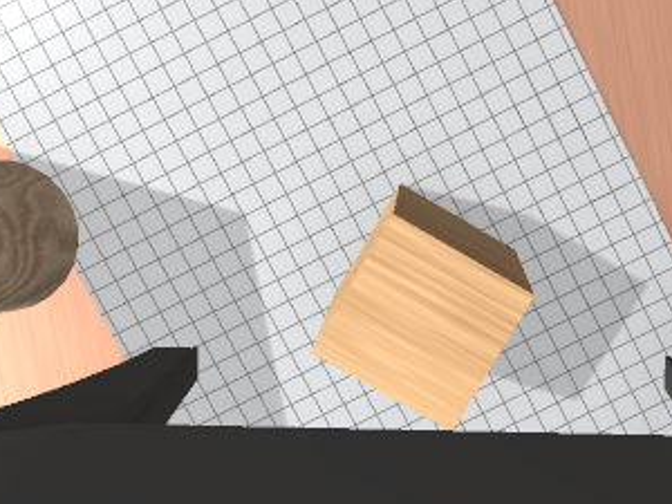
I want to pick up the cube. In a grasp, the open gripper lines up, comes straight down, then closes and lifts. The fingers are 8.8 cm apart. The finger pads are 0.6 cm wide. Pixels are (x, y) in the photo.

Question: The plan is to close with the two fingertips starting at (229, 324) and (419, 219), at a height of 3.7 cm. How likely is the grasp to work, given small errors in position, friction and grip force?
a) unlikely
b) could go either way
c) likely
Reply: a
